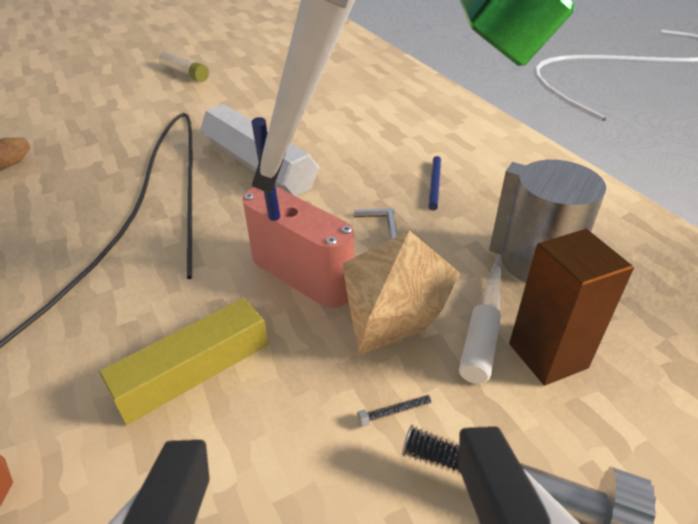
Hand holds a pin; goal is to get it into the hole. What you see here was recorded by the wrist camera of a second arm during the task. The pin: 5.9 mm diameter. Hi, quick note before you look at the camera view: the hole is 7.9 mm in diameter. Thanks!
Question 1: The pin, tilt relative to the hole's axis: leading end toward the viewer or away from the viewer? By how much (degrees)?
Away, 11°
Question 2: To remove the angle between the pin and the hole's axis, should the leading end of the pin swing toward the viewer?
Yes
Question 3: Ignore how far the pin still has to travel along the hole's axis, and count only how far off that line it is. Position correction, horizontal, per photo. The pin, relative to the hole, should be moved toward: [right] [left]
Right
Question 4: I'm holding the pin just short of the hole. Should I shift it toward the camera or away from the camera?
I should shift it away from the camera.
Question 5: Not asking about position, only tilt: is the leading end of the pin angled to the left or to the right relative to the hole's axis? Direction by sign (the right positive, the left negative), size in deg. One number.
1
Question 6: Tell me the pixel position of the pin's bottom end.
(274, 216)
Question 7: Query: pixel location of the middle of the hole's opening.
(290, 212)
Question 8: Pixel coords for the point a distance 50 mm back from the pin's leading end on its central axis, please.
(260, 131)
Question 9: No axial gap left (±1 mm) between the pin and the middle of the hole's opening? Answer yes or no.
Yes
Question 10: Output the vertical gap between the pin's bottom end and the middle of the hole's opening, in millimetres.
1 mm
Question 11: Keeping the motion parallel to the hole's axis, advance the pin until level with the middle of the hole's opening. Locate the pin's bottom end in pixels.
(274, 217)
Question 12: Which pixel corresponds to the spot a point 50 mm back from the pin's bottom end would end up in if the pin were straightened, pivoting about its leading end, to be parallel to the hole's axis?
(262, 118)
